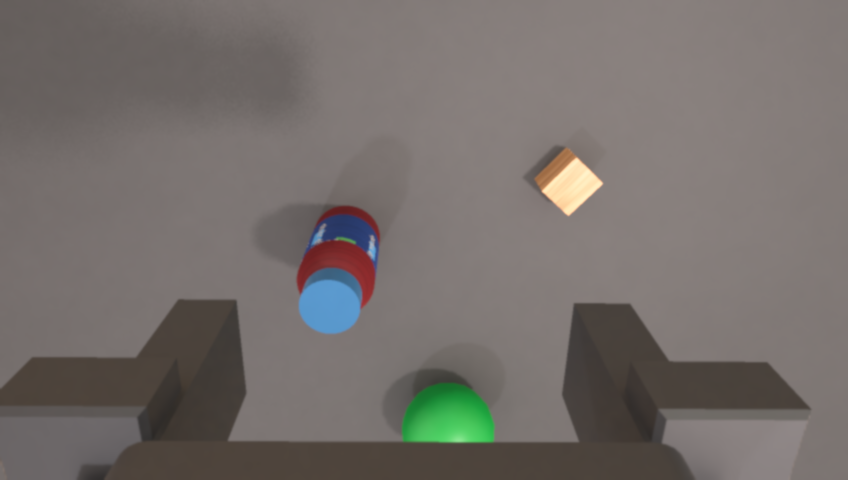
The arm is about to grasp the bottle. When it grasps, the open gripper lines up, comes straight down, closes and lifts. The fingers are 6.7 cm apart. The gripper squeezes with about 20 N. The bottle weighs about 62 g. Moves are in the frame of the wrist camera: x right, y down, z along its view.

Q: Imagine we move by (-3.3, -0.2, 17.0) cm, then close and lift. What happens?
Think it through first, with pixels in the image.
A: Open fingertips: (277, 281) and (416, 283)
Their height above the table: 6.8 cm
Way in: clear.
The fingers overlap it by 1.7 cm from their tips.
Width at the pads: 2.9 cm
Once gripped, the pads press on it about 25° from head-on.
Weight: about 62 g
Center of mass: (340, 264), 0.4 cm horizontally from the middle of where it's gripped
The pads can hold that.
Answer: It's held firmly, and lifts cleanly.

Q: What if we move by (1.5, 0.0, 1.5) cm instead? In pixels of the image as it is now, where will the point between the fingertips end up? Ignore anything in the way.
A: (473, 335)

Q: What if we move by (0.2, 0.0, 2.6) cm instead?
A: (415, 329)

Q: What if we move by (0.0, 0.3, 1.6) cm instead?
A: (407, 349)

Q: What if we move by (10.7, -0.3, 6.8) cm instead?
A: (750, 301)

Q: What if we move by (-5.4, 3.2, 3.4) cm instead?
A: (204, 446)

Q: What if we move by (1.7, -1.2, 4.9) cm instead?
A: (471, 274)
